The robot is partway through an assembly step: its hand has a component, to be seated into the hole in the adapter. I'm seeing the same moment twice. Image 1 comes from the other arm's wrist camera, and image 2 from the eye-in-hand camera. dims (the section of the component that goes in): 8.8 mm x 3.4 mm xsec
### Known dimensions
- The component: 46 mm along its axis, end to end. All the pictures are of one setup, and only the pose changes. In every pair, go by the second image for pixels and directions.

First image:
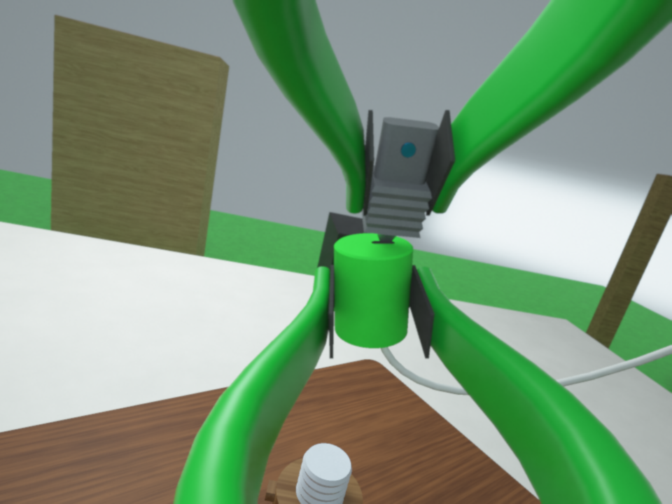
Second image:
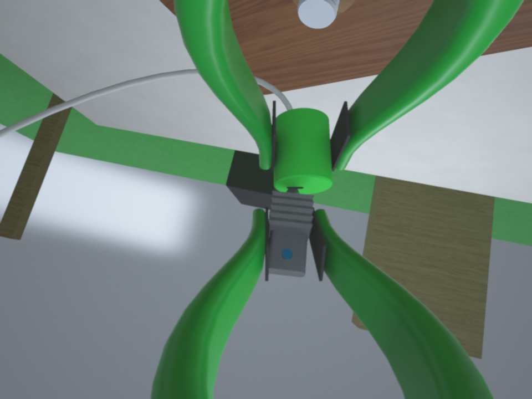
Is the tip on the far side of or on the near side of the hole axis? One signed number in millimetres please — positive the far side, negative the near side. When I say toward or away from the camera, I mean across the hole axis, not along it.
1

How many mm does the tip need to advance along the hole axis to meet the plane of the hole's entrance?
1 mm

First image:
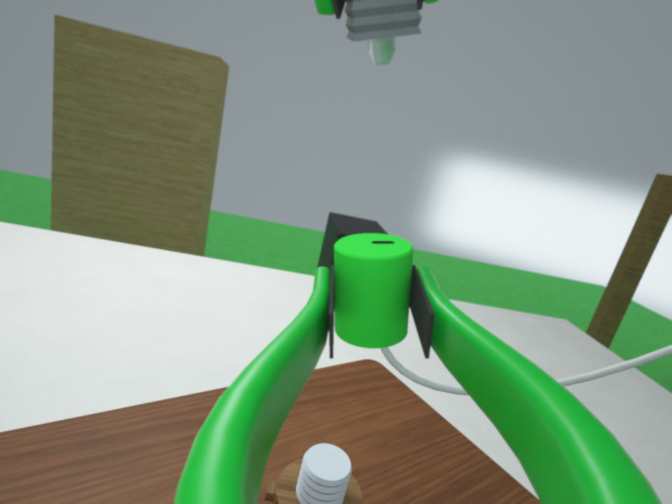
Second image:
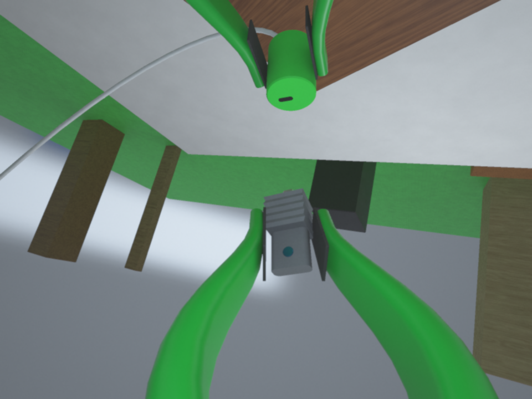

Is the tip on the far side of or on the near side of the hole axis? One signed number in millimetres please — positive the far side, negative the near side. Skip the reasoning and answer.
-2

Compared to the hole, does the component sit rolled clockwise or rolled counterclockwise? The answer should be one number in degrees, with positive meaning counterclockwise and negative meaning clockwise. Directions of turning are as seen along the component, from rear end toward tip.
4

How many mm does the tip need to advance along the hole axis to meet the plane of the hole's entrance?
63 mm

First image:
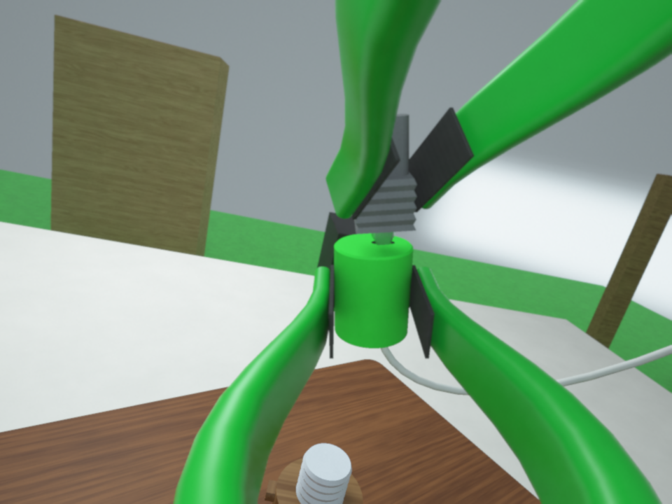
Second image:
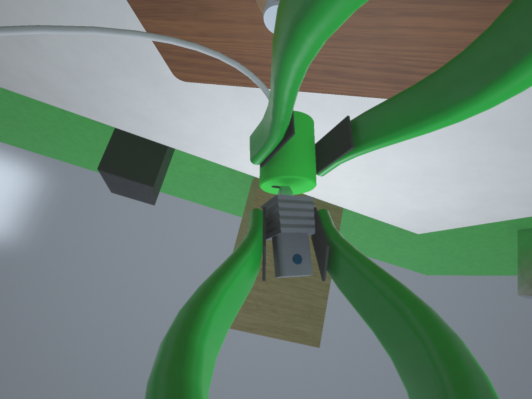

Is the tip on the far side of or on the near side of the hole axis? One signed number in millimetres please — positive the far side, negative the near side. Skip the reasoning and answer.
-5

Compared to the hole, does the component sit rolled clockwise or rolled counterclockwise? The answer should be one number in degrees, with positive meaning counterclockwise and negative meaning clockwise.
0

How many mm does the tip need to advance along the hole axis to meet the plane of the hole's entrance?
1 mm

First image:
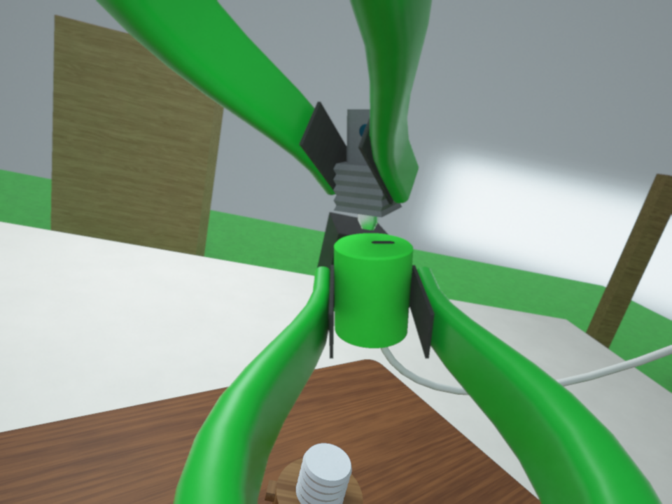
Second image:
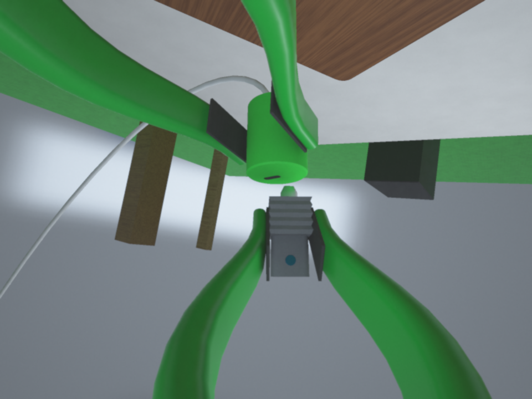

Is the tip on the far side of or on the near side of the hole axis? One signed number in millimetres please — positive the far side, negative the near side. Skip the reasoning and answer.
5

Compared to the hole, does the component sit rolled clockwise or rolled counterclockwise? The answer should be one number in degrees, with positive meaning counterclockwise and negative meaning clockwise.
-30

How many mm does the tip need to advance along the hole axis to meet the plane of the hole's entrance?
3 mm
